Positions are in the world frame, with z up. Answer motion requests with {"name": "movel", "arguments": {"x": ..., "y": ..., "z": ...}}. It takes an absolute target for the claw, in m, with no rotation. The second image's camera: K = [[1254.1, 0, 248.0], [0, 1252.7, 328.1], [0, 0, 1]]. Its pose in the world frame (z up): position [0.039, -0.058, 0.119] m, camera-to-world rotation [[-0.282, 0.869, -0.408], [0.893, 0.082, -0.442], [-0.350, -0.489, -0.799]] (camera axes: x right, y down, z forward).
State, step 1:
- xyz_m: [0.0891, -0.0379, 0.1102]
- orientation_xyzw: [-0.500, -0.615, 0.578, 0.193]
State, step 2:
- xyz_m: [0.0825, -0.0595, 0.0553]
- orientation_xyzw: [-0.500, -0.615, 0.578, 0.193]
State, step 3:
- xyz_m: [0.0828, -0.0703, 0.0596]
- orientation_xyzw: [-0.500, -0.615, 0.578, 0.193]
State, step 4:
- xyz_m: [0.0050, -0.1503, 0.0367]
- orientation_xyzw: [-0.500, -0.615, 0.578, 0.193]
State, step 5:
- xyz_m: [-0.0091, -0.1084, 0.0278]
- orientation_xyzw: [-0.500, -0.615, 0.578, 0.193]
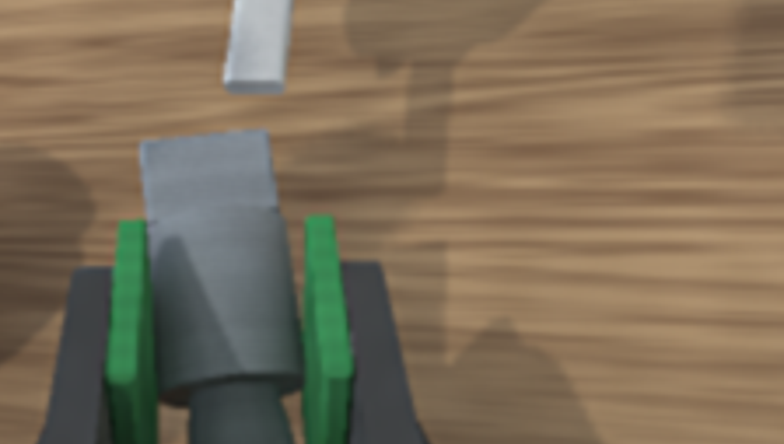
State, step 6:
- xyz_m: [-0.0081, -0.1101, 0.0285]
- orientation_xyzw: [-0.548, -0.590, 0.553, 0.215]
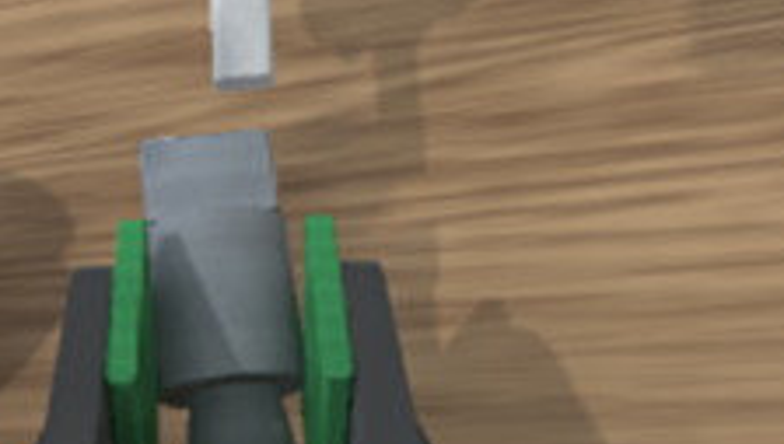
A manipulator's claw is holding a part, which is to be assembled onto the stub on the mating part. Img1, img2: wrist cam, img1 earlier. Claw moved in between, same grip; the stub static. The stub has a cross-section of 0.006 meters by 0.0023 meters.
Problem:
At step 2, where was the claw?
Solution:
[0.0825, -0.0595, 0.0553]

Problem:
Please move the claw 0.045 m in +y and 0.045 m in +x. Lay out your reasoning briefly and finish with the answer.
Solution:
Now at [-0.0081, -0.1101, 0.0285]
Move by [0.0450, 0.0450, 0.0000]
x: -0.0081 + 0.0450 = 0.0369
y: -0.1101 + 0.0450 = -0.0651
z: 0.0285 + 0.0000 = 0.0285
=> {"name": "movel", "arguments": {"x": 0.0369, "y": -0.0651, "z": 0.0285}}
